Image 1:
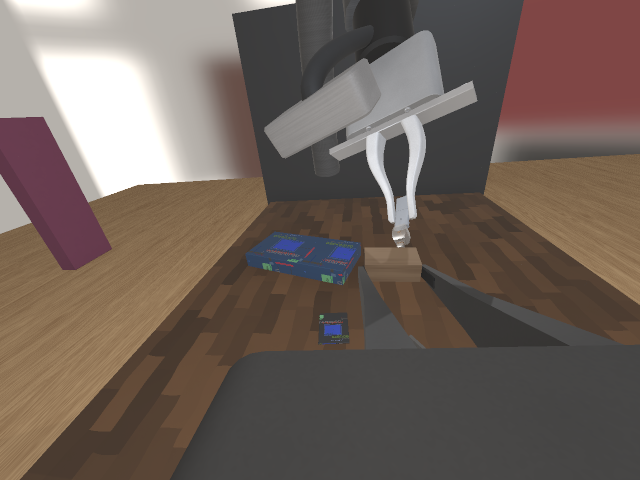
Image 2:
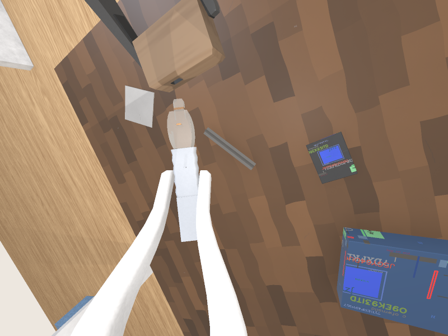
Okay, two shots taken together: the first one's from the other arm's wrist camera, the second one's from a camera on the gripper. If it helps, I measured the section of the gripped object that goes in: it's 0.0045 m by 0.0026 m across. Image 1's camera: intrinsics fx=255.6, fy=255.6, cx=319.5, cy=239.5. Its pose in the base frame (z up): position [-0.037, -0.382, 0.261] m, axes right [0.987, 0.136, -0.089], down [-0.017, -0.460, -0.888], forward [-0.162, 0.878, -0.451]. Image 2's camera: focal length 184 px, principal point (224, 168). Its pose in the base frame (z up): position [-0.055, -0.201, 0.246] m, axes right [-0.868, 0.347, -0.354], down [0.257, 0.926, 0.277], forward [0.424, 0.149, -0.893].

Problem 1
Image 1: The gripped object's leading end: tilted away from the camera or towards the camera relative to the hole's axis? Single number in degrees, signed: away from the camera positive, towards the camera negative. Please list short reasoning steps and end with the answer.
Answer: Leading end at (400, 248)
50 mm back along its center line: (402, 206)
If it were straight, that would be at (392, 217)
The difference has a component of 8.5 px towards the camera
At about 1.08 px/mm, that's 8.5 / 1.08 = 7.9 mm
Its rear end leans asin(7.9 / 50) = 9° that way, so its leading end points away from the camera
Answer: 9
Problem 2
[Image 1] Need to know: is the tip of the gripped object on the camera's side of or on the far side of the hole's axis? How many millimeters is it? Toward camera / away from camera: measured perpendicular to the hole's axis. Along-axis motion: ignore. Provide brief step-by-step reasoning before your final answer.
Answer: Image 1: leading end at (400, 248), hole at (397, 253)
Image 2: leading end at (178, 99), hole at (176, 81)
Let g be the gap along the axis, d the offset away from image 1's camera, and s the offset to the right in image 1
s ≈ 2.4 mm
In image 1 it looks 3.0 mm out along the axis: 0.56 g - 0.83 d + 0.01 s = 3.0
In image 2 it looks 7.0 mm out along the axis: 0.93 g + 0.36 d + 0.1 s = 7.0
Solving: g = 6.9 mm, d = 1.0 mm
Answer: far side, 1.0 mm
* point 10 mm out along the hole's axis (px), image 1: (395, 245)
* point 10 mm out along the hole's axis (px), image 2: (184, 104)
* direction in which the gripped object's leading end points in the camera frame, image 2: [-0.11, -0.99, 0.01]
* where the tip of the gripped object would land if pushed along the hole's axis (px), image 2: (172, 84)
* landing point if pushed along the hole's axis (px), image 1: (401, 253)
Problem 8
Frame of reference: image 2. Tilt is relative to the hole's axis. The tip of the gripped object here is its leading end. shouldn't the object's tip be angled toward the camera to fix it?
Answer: yes
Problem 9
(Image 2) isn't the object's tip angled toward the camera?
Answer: no
